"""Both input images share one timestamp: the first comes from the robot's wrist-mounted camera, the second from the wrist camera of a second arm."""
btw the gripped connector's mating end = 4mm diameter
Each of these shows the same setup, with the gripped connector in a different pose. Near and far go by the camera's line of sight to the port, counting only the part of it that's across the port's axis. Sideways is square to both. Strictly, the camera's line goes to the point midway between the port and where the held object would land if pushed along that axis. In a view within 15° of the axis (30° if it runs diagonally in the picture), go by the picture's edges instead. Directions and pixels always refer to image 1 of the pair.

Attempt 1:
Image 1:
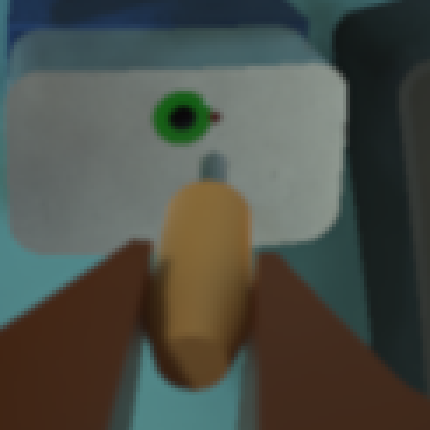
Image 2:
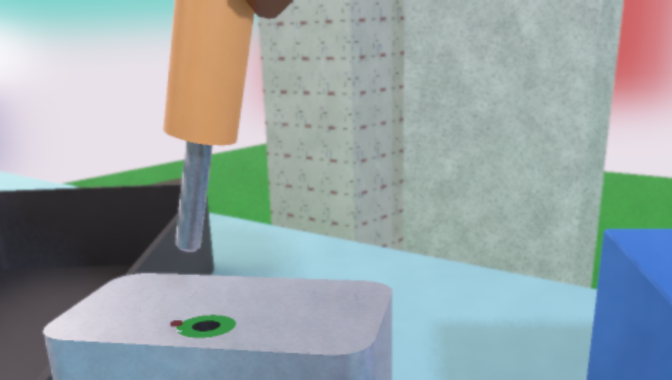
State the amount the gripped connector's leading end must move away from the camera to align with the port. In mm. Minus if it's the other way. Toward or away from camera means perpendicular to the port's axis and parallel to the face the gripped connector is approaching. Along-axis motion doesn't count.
-3.5
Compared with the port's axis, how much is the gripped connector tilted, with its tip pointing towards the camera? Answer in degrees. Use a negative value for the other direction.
-6
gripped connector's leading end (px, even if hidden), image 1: (214, 162)

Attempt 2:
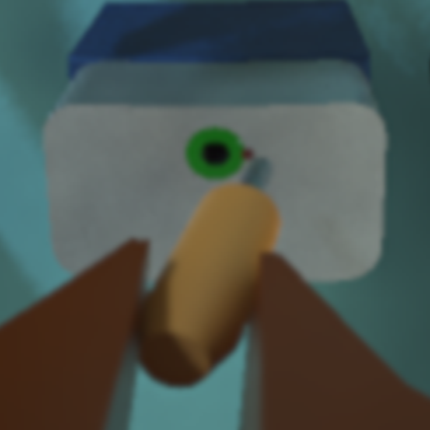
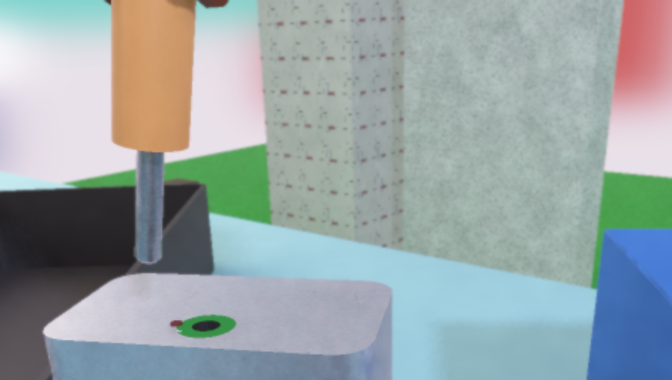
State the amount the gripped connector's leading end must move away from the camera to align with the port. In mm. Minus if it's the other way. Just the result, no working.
3.1
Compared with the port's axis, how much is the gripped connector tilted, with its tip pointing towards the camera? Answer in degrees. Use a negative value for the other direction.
0
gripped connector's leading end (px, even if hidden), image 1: (261, 167)

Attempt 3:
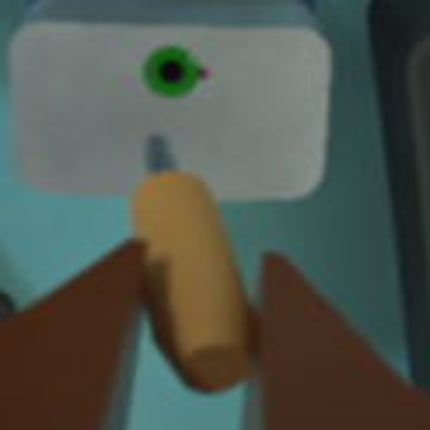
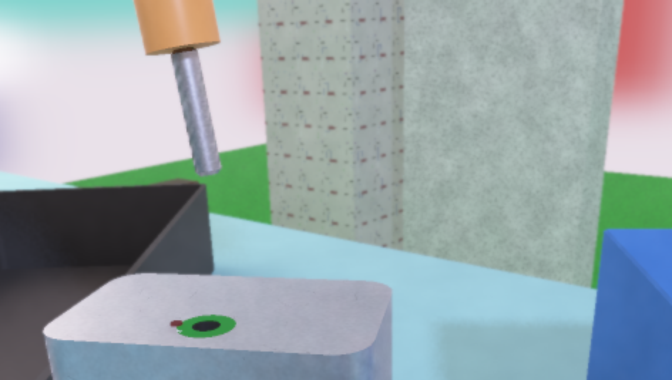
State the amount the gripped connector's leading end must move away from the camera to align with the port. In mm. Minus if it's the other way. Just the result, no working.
-3.0
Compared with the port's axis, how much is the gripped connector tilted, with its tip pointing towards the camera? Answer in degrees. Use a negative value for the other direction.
3
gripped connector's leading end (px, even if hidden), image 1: (155, 144)

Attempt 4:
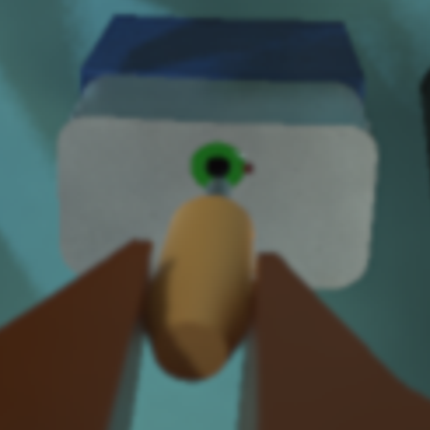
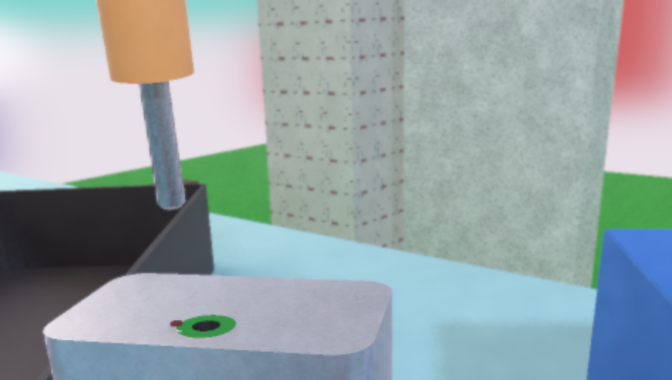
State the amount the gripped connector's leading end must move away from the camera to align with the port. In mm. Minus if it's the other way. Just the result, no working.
5.7
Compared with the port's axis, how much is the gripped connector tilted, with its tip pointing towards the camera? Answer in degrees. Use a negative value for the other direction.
-6
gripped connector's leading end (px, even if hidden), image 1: (219, 189)

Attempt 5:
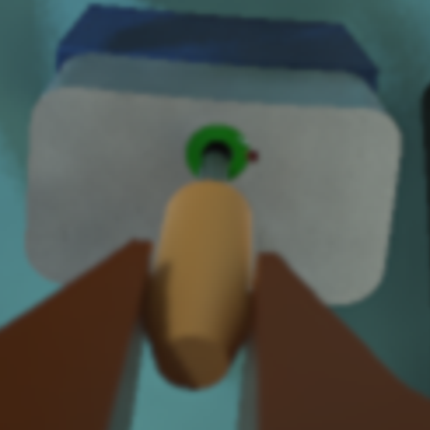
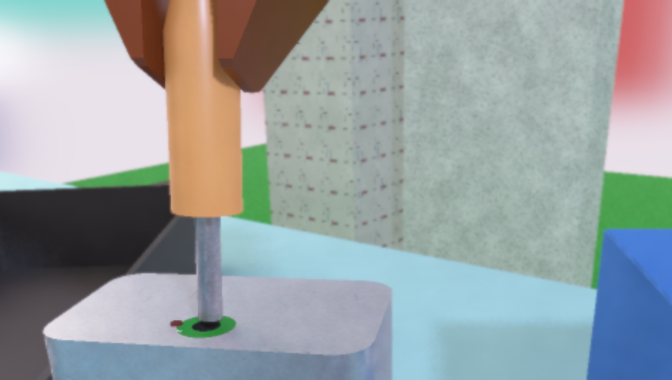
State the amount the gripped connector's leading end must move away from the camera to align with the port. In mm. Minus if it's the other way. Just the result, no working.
-1.3
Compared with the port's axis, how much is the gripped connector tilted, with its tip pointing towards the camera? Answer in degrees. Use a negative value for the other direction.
4
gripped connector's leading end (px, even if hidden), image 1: (214, 162)
